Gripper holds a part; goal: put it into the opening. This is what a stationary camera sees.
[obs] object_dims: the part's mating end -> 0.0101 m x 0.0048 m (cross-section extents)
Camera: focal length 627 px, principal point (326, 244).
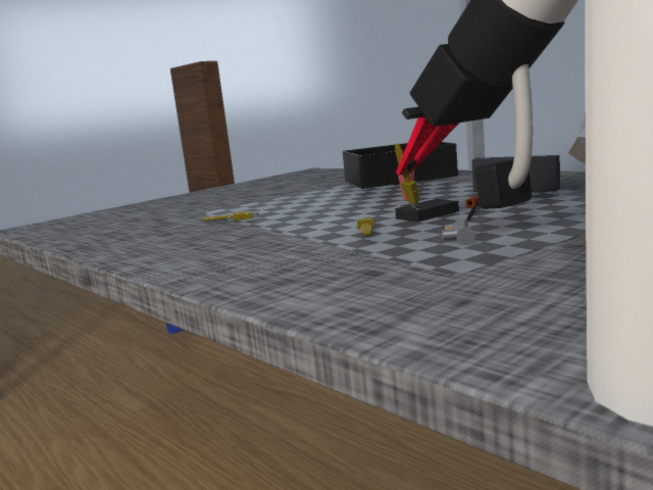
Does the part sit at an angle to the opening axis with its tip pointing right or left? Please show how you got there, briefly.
Tip at (415, 206)
50 mm back along its center line: (402, 163)
If it were straight, that would be at (411, 159)
The difference has a component of 9.2 px left
At about 0.97 px/mm, that's 9.2 / 0.97 = 9.5 mm
Its rear end leans asin(9.5 / 50) = 11° that way, so its tip points right
So: Right

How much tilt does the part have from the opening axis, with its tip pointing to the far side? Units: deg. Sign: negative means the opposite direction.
+13
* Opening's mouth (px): (414, 207)
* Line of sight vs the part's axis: 67 degrees
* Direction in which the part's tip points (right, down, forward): [0.31, 0.86, 0.40]
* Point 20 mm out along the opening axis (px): (413, 188)
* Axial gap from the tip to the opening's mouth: 1.0 mm
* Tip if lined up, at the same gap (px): (414, 206)
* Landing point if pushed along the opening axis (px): (415, 207)
